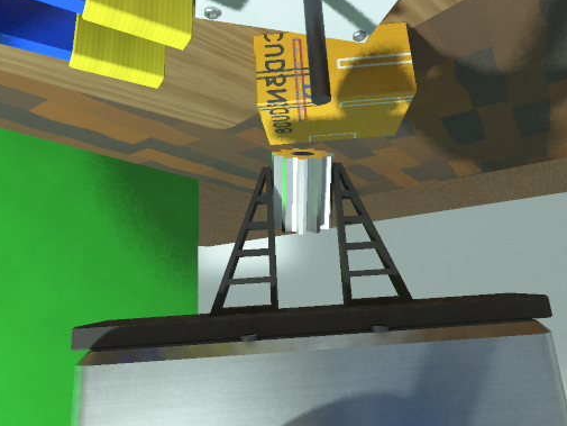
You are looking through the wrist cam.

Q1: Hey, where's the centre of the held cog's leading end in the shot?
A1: [302, 153]

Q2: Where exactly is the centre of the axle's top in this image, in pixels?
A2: [321, 100]

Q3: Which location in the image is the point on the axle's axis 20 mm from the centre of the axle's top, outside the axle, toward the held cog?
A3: [326, 162]

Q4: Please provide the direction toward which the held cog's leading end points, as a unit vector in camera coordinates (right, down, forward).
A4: [0.02, -0.97, -0.23]

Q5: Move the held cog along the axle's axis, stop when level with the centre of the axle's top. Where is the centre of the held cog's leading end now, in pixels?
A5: [300, 116]

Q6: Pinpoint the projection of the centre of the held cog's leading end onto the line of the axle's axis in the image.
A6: [325, 140]

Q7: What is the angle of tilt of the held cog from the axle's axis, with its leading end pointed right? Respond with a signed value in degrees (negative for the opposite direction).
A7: 6

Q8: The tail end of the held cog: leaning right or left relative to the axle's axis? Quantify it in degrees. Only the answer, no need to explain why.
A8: left, 6 deg

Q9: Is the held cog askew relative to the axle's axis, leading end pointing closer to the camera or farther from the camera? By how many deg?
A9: closer, 29 deg

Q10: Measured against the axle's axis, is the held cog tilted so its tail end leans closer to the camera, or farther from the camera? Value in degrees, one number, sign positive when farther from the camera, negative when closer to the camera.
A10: 29

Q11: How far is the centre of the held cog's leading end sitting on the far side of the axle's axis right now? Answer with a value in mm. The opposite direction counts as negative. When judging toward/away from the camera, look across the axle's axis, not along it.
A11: 10

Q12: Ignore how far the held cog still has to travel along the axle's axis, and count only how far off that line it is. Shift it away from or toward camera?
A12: Toward

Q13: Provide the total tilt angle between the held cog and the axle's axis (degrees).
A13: 30 deg
